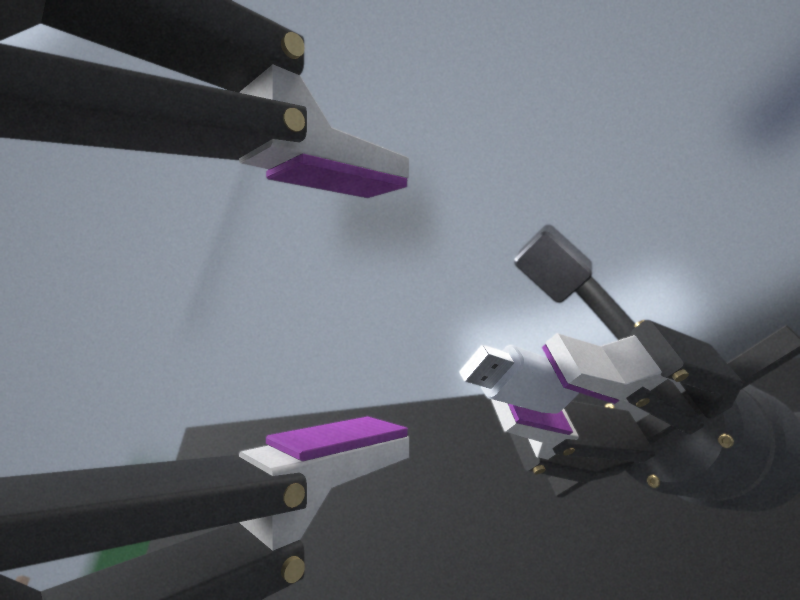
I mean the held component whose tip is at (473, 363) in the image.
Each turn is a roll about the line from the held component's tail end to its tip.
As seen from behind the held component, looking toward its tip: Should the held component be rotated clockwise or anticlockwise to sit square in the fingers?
anticlockwise
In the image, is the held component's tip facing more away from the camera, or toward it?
toward
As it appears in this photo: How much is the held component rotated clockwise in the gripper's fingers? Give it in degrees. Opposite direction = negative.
-9
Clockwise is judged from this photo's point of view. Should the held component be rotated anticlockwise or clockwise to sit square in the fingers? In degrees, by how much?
clockwise, 9 degrees
